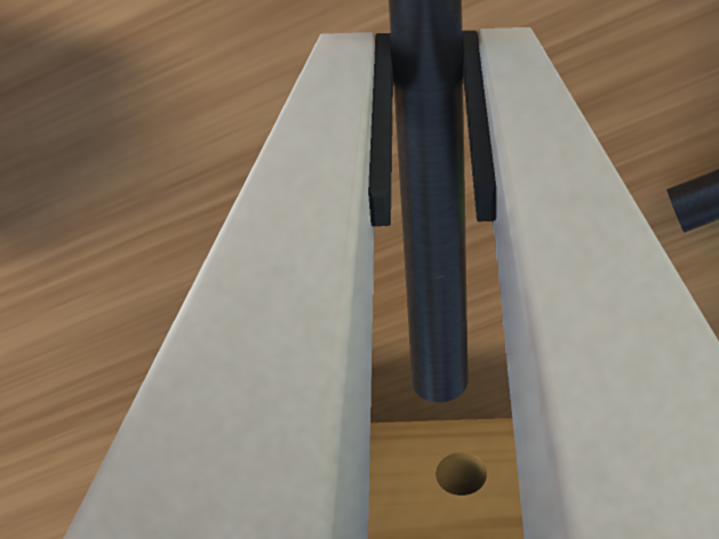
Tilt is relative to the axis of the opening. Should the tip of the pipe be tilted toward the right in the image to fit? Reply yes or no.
no
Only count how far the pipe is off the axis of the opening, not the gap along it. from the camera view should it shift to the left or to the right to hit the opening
to the right
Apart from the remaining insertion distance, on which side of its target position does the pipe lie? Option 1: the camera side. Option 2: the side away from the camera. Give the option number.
1
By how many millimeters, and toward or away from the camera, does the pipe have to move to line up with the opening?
5 mm away from the camera.
